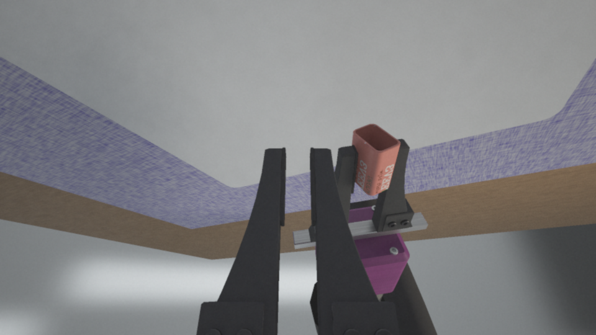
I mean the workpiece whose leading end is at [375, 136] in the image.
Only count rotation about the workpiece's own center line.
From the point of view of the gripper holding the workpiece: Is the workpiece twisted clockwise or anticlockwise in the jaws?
Clockwise
